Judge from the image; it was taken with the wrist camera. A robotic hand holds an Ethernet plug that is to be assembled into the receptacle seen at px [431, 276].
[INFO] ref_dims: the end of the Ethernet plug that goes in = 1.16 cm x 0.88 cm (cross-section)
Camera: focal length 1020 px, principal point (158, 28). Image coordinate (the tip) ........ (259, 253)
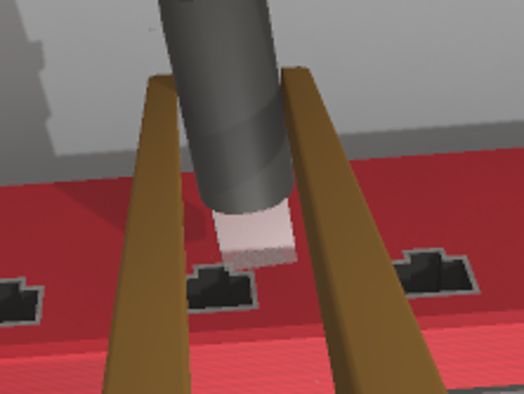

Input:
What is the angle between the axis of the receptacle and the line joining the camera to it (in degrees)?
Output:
44.8°
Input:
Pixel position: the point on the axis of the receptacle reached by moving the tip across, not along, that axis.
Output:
(434, 241)
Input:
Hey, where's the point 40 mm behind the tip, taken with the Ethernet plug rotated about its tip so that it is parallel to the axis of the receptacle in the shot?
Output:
(249, 47)
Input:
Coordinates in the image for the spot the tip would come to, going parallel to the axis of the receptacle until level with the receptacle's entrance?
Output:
(260, 288)
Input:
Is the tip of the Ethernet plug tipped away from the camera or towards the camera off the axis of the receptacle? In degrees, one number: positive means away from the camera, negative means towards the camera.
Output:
1.5
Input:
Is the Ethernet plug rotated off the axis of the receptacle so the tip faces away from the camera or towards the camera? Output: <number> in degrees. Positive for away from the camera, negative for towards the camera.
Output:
1.5
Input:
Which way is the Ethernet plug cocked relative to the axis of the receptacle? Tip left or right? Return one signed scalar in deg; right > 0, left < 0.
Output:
5.5
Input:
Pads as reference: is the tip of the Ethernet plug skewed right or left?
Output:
Right
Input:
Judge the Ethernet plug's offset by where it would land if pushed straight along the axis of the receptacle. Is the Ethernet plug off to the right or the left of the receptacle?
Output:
It's off to the left.
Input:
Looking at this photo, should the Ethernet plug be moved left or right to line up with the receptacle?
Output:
It should be moved right.
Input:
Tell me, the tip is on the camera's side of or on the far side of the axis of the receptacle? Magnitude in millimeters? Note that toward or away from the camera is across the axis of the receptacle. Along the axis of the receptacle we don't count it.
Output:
Camera's side, 4.8 mm
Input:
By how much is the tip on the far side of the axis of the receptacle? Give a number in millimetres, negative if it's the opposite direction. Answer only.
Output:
-4.8
